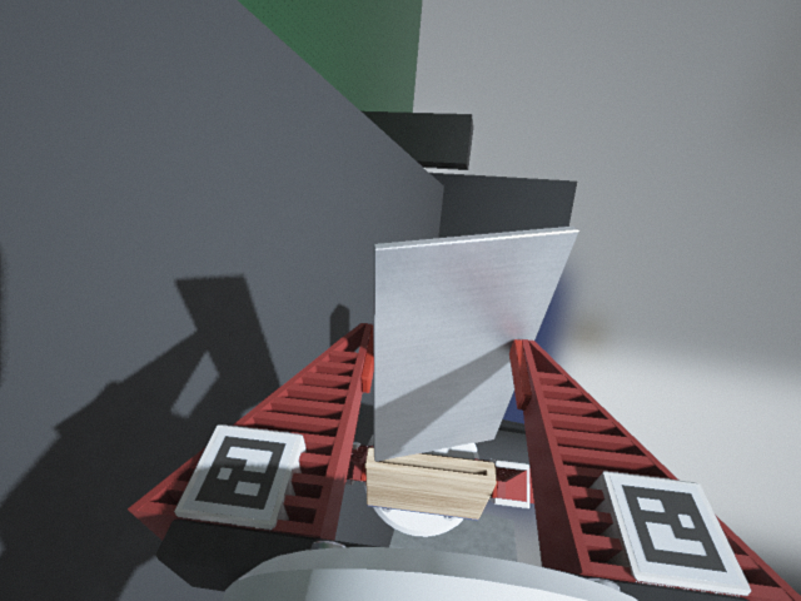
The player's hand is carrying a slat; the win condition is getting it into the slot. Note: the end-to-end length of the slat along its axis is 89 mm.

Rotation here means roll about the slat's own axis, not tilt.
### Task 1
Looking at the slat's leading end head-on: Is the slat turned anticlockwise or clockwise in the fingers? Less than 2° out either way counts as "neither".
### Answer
Clockwise

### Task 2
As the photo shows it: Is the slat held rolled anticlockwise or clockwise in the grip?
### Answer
Anticlockwise
